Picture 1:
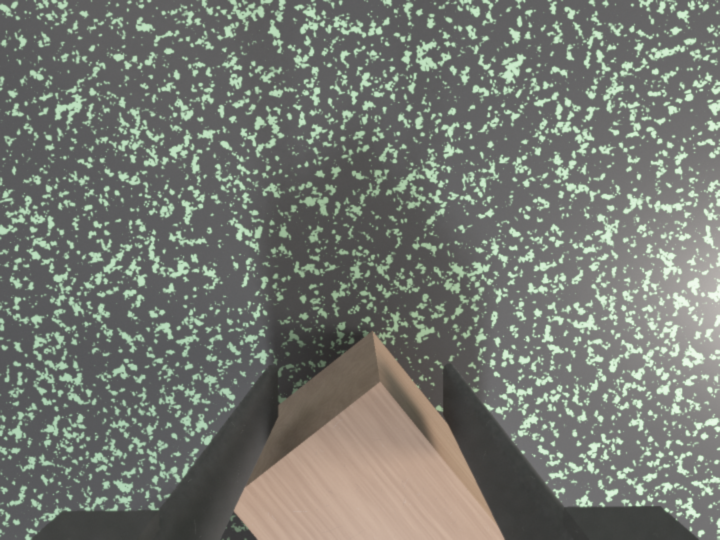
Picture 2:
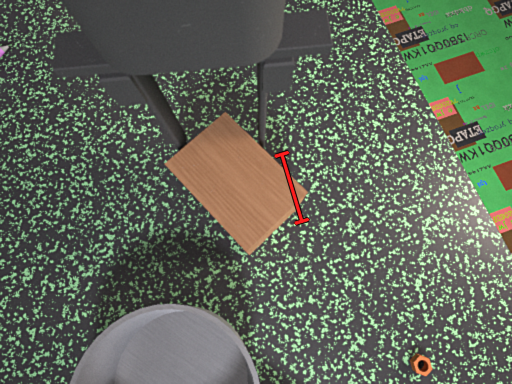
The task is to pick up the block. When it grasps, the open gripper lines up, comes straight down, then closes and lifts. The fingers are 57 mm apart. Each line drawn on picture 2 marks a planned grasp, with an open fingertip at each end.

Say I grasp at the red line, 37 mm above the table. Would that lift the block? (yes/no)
no
